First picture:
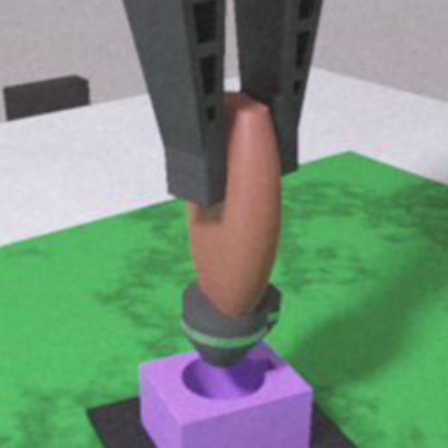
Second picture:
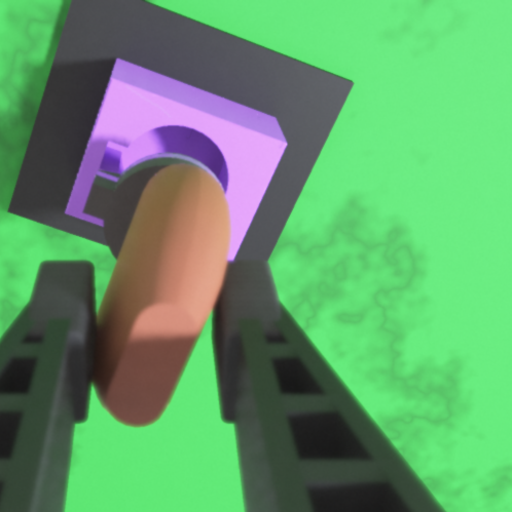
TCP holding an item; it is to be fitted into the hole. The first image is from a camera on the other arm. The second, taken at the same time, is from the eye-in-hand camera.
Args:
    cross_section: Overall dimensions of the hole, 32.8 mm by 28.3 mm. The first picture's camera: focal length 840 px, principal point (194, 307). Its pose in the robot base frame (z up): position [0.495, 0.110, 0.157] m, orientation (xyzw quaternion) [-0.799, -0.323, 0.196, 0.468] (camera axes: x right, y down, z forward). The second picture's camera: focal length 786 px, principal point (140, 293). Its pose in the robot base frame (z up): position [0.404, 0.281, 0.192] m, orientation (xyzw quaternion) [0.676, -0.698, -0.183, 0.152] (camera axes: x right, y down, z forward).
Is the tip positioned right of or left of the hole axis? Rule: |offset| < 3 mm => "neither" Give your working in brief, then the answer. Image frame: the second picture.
Tip at (169, 195), hole at (172, 179)
Gap along the axis ≈ 6.2 mm
Pushed straight in, it lands at (169, 187)
Its miss has a component of 3.8 px left
Scale that way ≈ 3.92 px/mm
Offset = 3.8 / 3.92 = 1.0 mm
Answer: neither
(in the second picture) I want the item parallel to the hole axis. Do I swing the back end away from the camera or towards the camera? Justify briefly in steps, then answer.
Tip at (169, 195)
50 mm back along its center line: (160, 273)
If it were straight, that would be at (168, 286)
The difference has a component of 12.1 px towards the camera
At about 4.66 px/mm, that's 12.1 / 4.66 = 2.6 mm
Its back end leans asin(2.6 / 50) = 3° that way, so its tip points away from the camera
Answer: away
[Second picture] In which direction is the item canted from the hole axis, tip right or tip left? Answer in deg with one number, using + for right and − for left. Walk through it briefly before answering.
Tip at (169, 195)
50 mm back along its center line: (160, 273)
If it were straight, that would be at (168, 286)
The difference has a component of 7.8 px left
At about 5.21 px/mm, that's 7.8 / 5.21 = 1.5 mm
Its back end leans asin(1.5 / 50) = 2° that way, so its tip points right
Answer: 2
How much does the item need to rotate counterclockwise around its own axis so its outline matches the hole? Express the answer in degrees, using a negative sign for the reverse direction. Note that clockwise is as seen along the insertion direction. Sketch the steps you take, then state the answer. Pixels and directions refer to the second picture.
Across its tip, its midline runs from (140, 185) to (197, 206)
Matched to the hole, that would run from (140, 184) to (197, 206)
So it's rolled about 0°
Answer: 0
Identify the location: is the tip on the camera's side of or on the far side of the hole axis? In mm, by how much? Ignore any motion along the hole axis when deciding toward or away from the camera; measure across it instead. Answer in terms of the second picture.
far side, 2.0 mm
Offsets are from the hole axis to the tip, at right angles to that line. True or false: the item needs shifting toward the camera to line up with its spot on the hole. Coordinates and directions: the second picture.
True
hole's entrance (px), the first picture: (223, 375)
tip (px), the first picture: (221, 356)
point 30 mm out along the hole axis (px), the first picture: (224, 296)
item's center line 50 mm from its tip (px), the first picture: (231, 219)
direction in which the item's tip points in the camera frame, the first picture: [-0.05, 0.86, 0.50]
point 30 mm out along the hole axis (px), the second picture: (173, 224)
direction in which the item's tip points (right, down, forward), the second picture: [0.07, -0.41, 0.91]
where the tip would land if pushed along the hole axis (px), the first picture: (221, 372)
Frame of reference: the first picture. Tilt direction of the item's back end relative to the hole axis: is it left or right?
right
